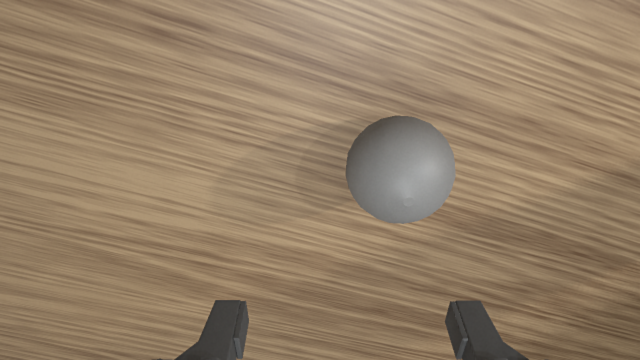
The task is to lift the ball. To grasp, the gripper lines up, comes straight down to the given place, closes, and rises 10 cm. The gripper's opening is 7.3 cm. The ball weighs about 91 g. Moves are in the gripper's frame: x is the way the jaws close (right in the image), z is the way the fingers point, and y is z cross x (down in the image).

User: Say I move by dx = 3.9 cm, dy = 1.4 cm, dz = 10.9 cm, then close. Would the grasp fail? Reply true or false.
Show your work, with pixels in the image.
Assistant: Open fingertips: [340, 178] and [460, 178]
Their height above the table: 3.9 cm
Way in: clear.
The fingers overlap it by 2.7 cm from their tips.
Width at the pads: 6.4 cm
Once gripped, the pads press on it about 10° from head-on.
Weight: about 91 g
Center of mass: [399, 169], 0.2 cm horizontally from the middle of where it's gripped
The pads can hold that.
Answer: false

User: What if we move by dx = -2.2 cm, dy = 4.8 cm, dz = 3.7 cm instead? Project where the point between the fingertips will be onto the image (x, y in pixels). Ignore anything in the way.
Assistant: [297, 312]

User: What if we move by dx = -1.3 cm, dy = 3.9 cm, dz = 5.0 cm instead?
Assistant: [313, 281]

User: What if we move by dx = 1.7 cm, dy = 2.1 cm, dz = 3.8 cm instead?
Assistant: [377, 273]

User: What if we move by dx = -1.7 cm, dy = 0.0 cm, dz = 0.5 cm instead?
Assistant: [301, 300]

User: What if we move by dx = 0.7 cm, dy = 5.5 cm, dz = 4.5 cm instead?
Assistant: [352, 309]

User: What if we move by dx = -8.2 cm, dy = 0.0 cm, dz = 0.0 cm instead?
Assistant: [123, 310]
